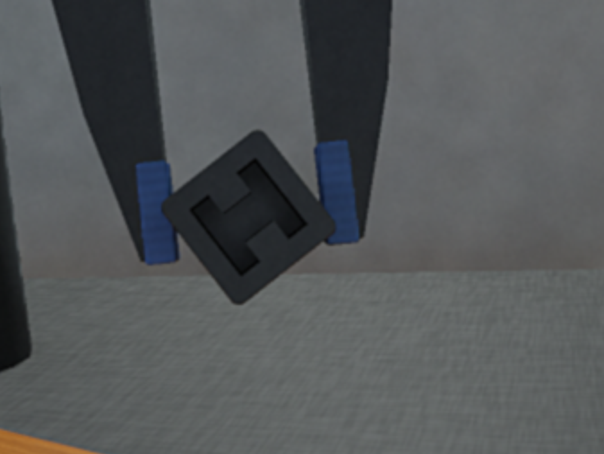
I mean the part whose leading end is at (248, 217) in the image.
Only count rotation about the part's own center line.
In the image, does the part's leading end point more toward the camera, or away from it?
toward
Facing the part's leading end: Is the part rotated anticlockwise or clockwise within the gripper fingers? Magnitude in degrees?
anticlockwise, 32 degrees
